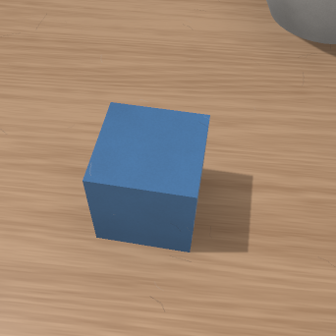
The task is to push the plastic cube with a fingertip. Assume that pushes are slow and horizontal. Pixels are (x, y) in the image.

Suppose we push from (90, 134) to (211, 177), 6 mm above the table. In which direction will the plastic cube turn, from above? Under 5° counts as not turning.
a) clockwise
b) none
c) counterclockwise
a
